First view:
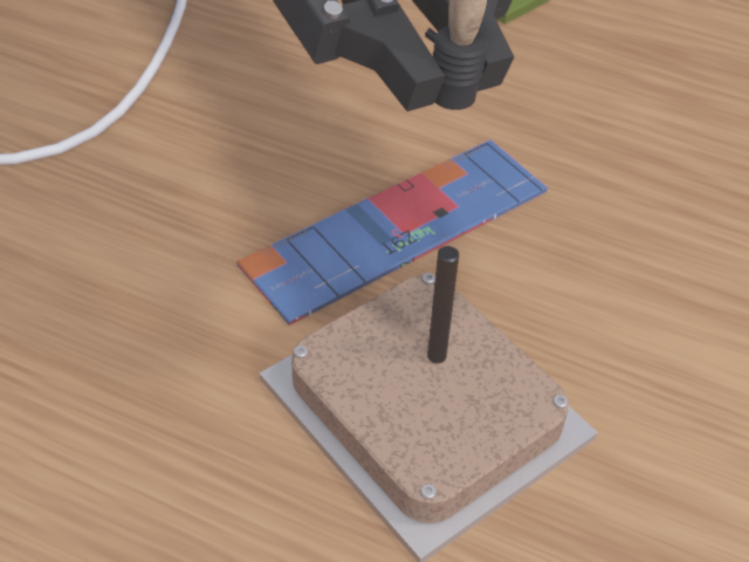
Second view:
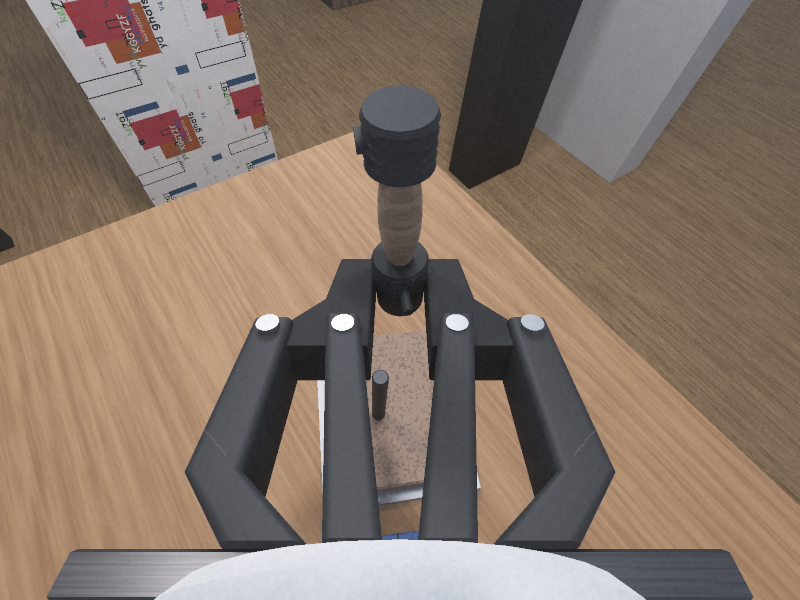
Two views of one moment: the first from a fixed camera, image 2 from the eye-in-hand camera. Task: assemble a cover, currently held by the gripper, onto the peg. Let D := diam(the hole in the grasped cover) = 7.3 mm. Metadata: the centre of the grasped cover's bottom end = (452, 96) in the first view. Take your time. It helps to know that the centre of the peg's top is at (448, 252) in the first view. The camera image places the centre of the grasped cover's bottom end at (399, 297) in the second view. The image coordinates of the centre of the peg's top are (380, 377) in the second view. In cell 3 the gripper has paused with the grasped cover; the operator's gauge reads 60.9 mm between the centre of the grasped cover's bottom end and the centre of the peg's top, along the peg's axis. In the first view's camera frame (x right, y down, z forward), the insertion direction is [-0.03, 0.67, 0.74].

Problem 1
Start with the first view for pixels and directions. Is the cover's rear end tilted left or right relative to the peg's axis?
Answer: Right

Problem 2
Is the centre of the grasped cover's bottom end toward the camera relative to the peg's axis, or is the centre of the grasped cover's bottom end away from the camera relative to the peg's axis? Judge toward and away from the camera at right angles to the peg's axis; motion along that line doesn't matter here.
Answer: Toward

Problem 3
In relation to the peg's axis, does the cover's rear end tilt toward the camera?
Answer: No

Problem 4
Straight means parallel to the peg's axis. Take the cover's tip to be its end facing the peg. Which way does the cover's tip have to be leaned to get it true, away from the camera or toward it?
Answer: Away

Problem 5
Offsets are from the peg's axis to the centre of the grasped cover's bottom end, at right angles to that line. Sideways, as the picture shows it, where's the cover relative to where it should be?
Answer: Too far left

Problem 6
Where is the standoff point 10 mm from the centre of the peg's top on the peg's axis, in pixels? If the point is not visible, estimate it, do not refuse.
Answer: (451, 229)

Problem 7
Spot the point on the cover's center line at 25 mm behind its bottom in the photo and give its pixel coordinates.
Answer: (465, 13)

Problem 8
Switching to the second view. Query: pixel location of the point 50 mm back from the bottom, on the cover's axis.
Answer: (399, 135)

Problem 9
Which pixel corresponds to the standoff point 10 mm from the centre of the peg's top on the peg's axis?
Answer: (380, 367)

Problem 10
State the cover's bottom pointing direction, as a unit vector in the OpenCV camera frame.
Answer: [0.00, 0.53, 0.85]

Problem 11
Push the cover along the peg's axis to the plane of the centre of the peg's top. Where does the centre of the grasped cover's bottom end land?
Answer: (390, 378)

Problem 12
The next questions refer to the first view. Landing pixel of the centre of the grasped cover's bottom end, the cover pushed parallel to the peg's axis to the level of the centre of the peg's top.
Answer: (436, 256)

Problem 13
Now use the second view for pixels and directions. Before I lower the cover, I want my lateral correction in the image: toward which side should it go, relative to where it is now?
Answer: The left.
